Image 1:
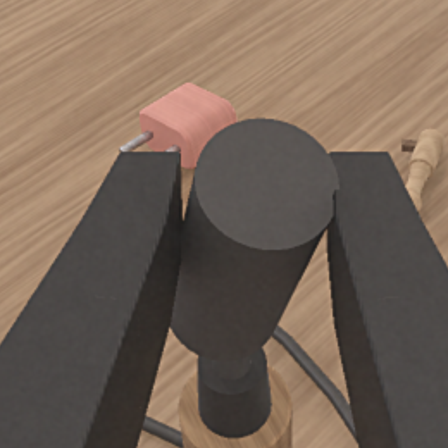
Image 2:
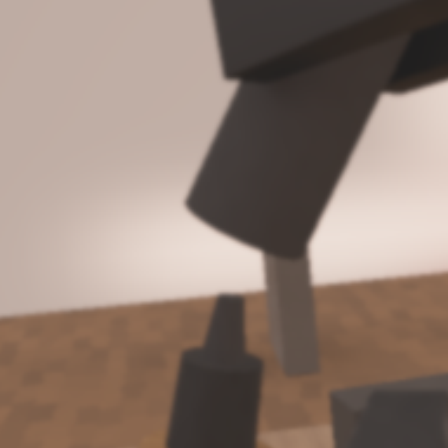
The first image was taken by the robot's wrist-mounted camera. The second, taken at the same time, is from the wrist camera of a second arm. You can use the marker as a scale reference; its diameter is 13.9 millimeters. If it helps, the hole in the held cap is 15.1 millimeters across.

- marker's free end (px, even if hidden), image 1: (229, 332)
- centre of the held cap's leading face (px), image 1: (222, 304)
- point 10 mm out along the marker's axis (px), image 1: (226, 299)
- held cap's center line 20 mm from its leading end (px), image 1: (239, 257)
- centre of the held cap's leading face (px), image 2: (243, 230)
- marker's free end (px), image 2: (231, 296)
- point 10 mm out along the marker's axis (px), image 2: (240, 231)
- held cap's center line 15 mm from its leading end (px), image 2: (286, 139)
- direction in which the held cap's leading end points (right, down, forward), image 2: [-0.45, 0.88, 0.18]
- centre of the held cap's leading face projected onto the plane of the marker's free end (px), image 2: (234, 298)
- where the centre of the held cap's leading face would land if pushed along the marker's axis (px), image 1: (225, 339)
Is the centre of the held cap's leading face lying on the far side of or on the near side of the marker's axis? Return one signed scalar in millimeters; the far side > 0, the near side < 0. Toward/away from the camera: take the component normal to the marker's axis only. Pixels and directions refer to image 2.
-1.5
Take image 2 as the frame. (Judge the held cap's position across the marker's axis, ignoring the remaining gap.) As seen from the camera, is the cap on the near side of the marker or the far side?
near
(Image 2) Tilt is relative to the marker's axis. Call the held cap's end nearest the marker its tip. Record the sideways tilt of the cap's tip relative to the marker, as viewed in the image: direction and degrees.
Left, 17°
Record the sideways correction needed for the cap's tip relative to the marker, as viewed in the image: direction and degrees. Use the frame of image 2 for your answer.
Right, 17°
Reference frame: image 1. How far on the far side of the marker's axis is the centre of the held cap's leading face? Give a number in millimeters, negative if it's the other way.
-1.3
